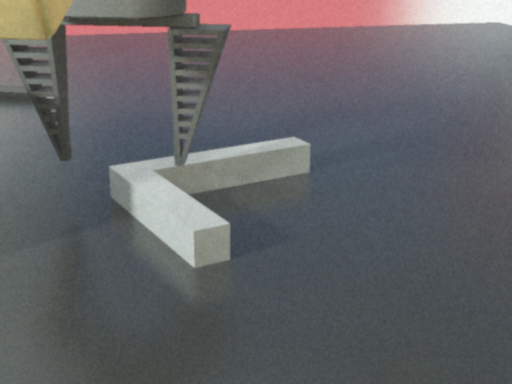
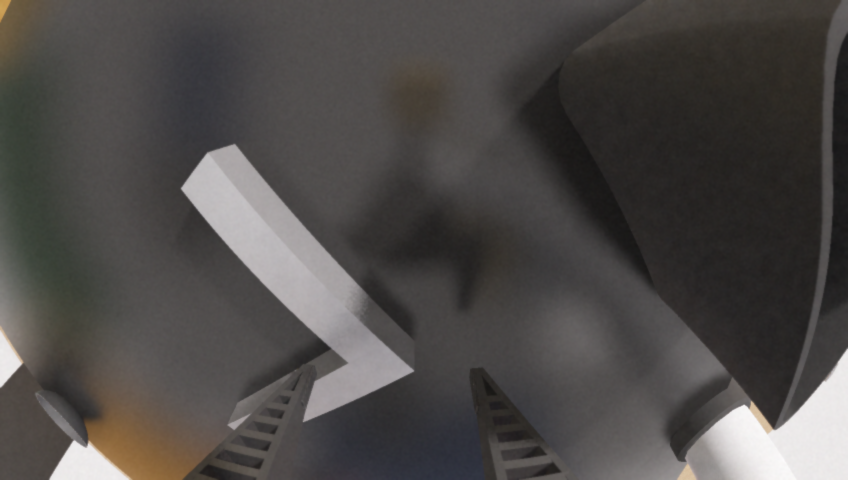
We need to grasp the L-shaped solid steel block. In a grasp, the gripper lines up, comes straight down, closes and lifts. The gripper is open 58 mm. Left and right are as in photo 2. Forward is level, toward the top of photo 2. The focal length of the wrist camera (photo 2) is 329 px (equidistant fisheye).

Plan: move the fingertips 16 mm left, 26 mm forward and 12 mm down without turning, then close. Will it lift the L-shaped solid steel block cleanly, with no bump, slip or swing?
No.

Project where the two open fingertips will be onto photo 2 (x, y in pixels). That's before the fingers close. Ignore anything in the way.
[273, 295] and [426, 299]
